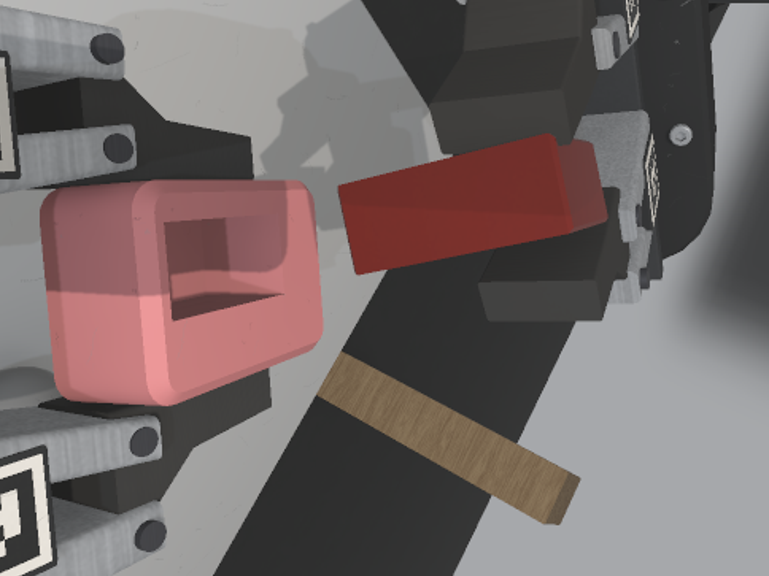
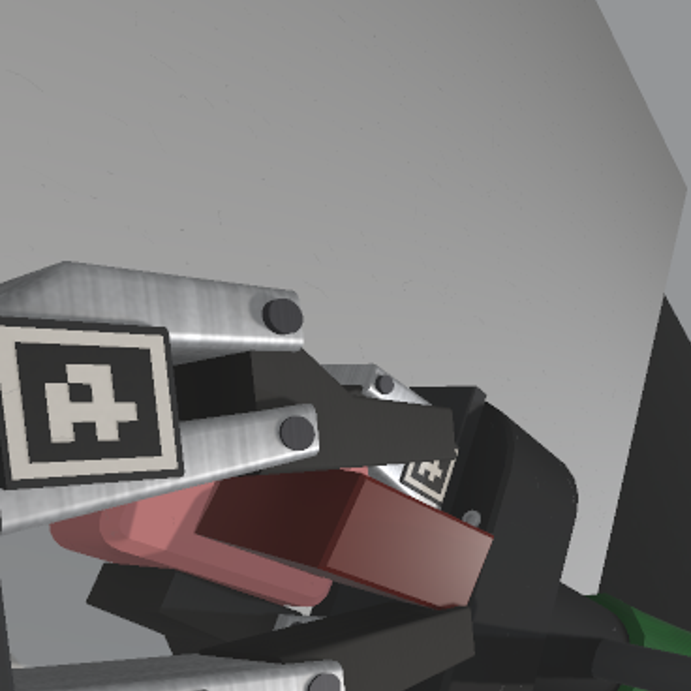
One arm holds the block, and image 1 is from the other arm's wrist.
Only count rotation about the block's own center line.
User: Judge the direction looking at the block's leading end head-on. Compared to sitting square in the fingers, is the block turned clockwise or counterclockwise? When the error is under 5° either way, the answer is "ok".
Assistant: Counterclockwise
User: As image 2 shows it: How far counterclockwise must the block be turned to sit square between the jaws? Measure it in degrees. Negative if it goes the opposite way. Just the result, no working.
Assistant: 28
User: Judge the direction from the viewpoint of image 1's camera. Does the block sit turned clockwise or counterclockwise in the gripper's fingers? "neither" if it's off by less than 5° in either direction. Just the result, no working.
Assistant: Clockwise
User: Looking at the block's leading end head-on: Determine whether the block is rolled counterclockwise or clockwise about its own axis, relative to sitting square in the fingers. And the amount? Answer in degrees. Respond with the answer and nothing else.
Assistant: 28° counterclockwise
